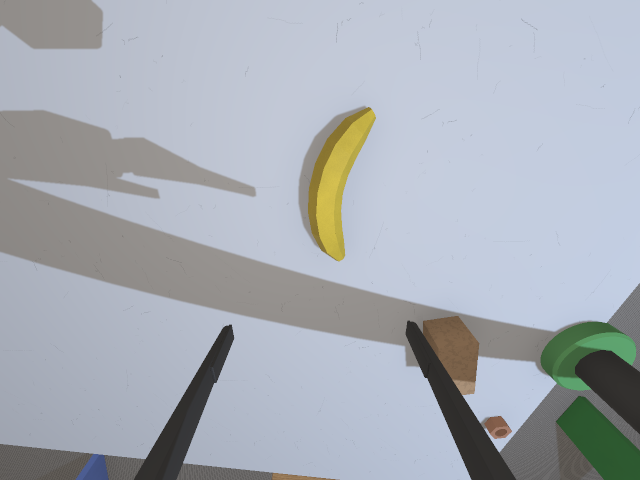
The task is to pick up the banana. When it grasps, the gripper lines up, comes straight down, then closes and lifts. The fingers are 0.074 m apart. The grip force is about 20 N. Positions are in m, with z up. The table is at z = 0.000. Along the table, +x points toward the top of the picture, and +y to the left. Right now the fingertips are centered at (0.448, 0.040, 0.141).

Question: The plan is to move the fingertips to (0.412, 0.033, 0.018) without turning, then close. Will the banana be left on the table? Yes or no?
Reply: Yes

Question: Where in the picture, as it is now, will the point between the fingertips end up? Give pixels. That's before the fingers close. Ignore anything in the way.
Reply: (325, 264)

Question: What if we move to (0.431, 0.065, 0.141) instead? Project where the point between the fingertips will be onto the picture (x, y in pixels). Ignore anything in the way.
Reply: (264, 358)

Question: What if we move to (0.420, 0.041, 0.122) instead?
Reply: (317, 344)

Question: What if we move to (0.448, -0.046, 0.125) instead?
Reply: (495, 304)

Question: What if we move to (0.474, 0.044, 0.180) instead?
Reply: (305, 360)

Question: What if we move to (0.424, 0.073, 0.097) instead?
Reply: (266, 308)

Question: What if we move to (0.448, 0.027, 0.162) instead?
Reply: (358, 371)

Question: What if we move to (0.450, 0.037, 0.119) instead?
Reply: (324, 293)

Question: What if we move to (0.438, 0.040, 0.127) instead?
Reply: (319, 324)
